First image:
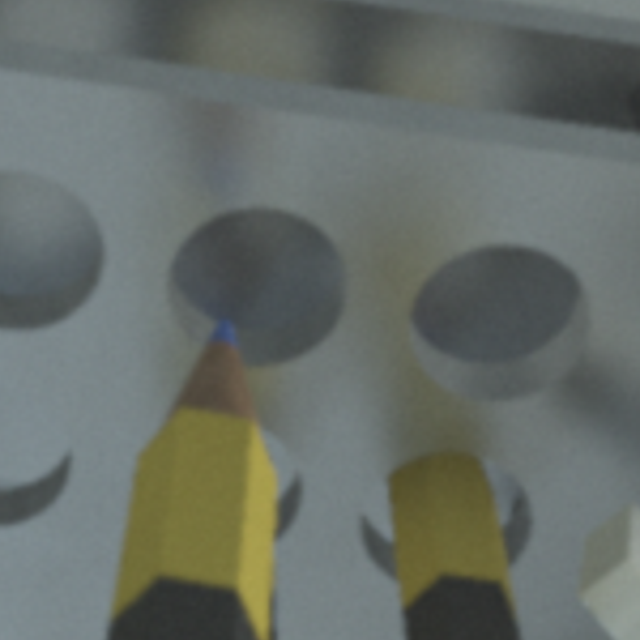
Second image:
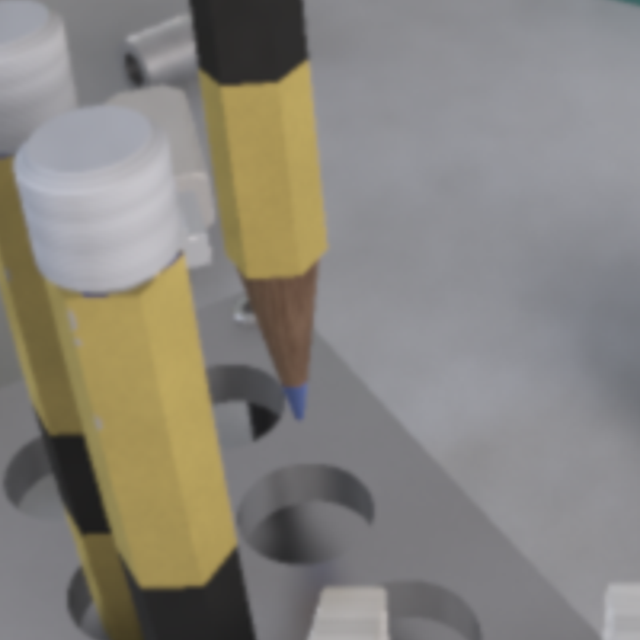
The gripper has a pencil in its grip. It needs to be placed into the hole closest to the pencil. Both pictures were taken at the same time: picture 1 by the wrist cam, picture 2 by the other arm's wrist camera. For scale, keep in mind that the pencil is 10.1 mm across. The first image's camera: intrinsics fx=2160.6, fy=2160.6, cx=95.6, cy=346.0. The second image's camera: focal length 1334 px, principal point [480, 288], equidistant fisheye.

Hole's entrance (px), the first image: [257, 288]
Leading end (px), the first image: [224, 324]
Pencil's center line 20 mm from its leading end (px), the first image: [208, 457]
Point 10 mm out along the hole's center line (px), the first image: [258, 347]
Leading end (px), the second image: [299, 417]
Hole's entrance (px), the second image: [305, 512]
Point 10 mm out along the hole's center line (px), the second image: [296, 448]
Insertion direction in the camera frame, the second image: [0.00, 0.79, 0.62]
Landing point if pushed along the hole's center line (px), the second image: [308, 487]
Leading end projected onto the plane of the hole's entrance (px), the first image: [224, 261]
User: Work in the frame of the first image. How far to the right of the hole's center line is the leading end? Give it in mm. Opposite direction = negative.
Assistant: -2.7
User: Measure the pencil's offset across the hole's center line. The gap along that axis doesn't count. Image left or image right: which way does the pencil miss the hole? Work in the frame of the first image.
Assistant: Image left
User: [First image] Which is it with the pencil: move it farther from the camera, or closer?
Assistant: Move it farther from the camera, 2.7 mm.
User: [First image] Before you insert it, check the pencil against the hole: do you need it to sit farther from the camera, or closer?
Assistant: Farther
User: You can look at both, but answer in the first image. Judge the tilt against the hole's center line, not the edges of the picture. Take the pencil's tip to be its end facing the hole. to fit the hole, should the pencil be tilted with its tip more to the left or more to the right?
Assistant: left
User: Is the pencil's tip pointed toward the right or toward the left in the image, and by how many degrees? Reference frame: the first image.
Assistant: Toward the right, 3°
